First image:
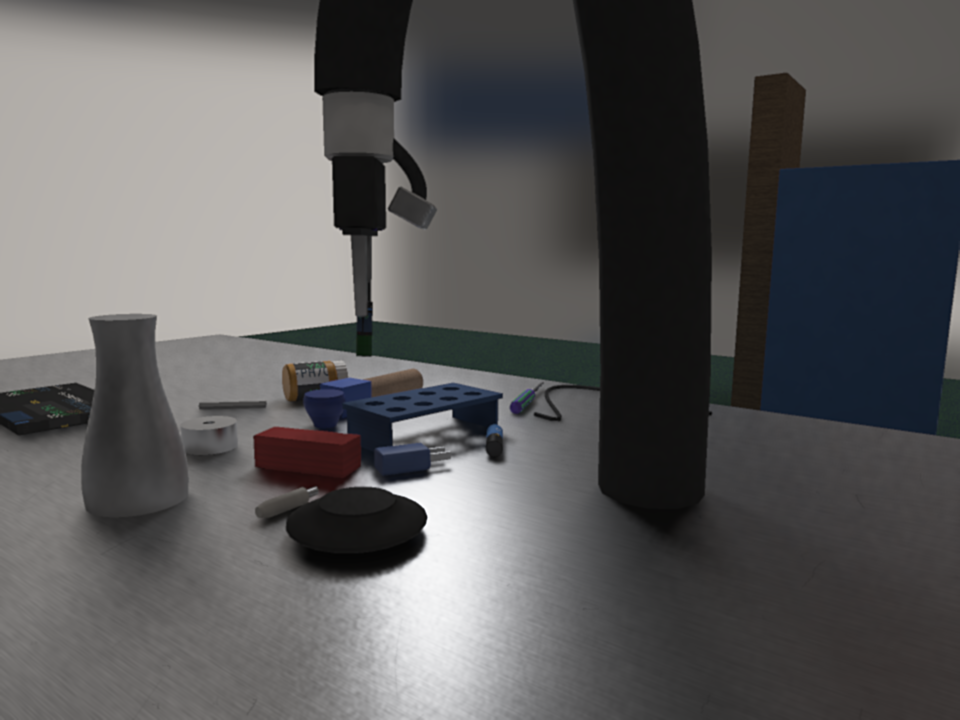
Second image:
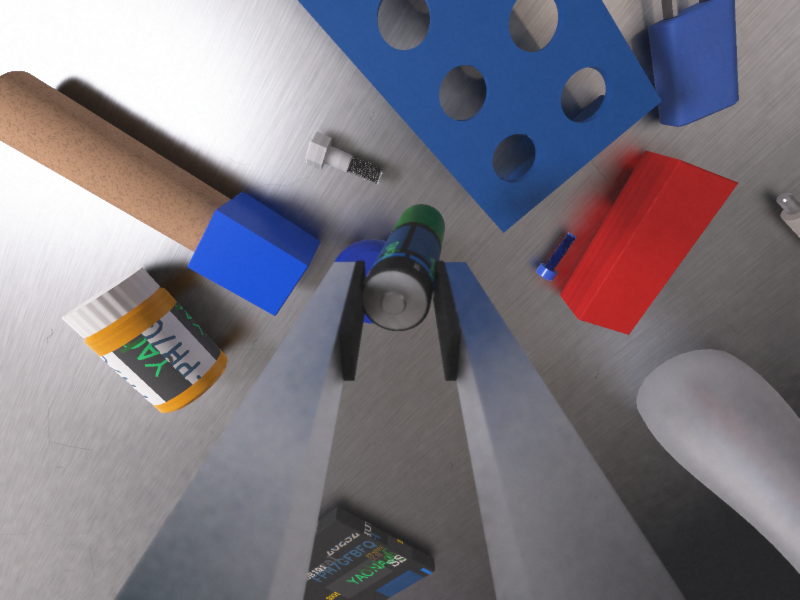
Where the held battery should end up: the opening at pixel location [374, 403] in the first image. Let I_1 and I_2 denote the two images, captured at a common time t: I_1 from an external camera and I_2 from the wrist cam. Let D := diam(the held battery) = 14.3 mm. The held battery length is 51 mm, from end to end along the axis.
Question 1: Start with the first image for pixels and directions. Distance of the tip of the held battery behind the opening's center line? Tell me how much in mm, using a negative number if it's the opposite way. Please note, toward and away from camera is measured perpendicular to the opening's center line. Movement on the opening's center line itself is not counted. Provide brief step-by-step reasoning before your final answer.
The first image: leading end at (363,356), opening at (374,403)
The second image: leading end at (421,227), opening at (516,158)
Let g be the gap along the axis, d the offset away from the first image's camera, and s the offset to the right in the first image
s ≈ -8.8 mm
In the first image it looks 42.5 mm out along the axis: 0.97 g + 0.23 d = 42.5
In the second image it looks -12.2 mm out along the axis: 0.3 g - 0.75 d - 0.59 s = -12.2
Solving: g = 35.0 mm, d = 37.2 mm
Answer: 37.2
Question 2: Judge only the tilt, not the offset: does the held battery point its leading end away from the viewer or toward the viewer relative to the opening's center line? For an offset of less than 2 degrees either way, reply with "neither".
Toward
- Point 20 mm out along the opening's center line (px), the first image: (374,380)
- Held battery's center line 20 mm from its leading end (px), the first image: (364,334)
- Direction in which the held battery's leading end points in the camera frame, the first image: [-0.03, 1.00, 0.01]
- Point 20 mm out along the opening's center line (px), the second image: (531,169)
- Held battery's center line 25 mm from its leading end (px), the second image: (411,256)
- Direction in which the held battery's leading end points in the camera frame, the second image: [0.16, -0.45, 0.88]
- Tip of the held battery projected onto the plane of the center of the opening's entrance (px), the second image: (417,198)
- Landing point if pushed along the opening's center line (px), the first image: (364,394)
